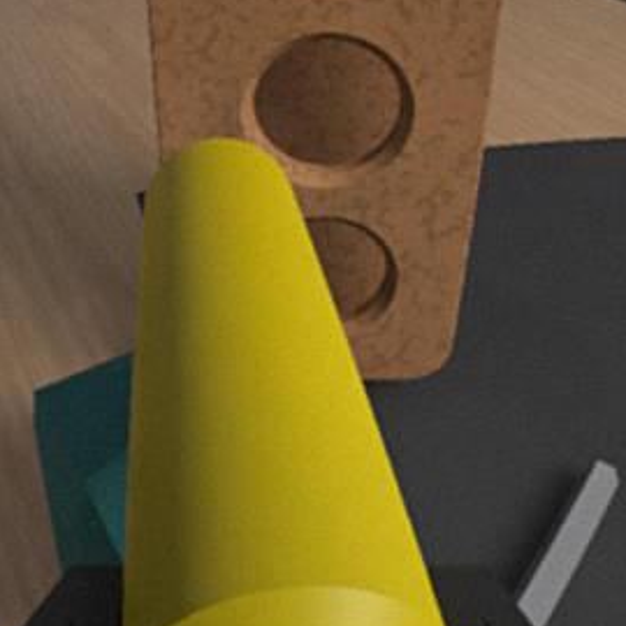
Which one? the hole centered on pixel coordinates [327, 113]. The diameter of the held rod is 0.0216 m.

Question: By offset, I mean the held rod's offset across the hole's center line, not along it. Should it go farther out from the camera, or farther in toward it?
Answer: Farther in toward the camera, 1.8 mm.

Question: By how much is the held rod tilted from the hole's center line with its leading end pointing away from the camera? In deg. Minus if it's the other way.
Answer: 9

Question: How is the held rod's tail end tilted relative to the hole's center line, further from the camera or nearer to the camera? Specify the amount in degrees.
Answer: Nearer, 9 degrees

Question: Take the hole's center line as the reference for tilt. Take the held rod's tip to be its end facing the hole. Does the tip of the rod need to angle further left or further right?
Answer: Further right

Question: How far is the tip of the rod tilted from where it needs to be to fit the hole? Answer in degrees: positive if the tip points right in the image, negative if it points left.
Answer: -6°

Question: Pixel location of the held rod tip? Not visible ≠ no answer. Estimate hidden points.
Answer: [218, 204]

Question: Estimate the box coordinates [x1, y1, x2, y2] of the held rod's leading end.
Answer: [158, 147, 277, 258]

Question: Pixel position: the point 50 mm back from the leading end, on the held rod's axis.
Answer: [245, 391]

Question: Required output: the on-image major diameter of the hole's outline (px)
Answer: 151 px

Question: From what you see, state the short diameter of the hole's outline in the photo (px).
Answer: 134 px

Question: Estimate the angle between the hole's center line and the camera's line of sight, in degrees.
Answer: 24 degrees

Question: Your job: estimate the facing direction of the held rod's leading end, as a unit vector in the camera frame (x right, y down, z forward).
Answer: [-0.11, -0.59, 0.80]

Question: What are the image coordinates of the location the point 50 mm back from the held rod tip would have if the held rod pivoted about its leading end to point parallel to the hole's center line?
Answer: [192, 455]

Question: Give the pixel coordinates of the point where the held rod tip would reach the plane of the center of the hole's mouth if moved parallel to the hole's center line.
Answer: [228, 122]
